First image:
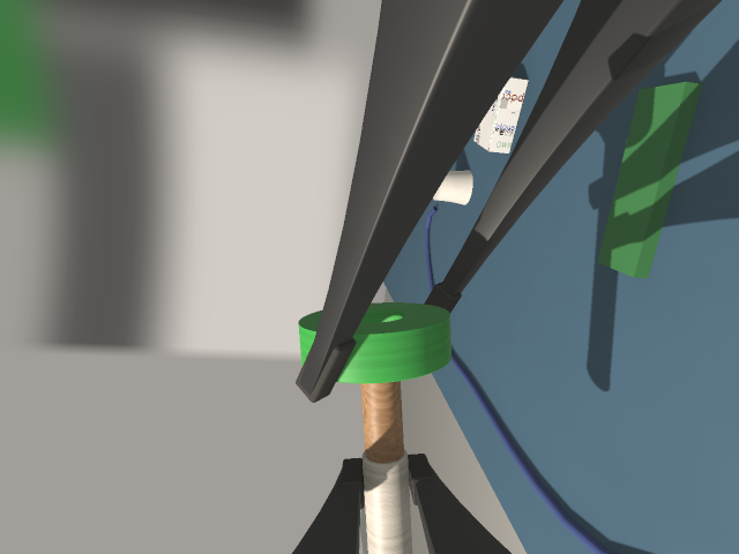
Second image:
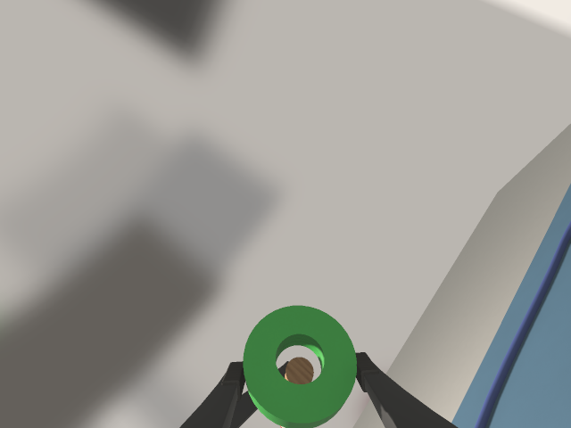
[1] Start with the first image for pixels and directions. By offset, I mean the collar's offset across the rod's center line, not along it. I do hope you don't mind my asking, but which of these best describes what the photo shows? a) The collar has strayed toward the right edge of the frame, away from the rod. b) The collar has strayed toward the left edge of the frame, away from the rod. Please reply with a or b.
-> b
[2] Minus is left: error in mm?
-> -0.8 mm
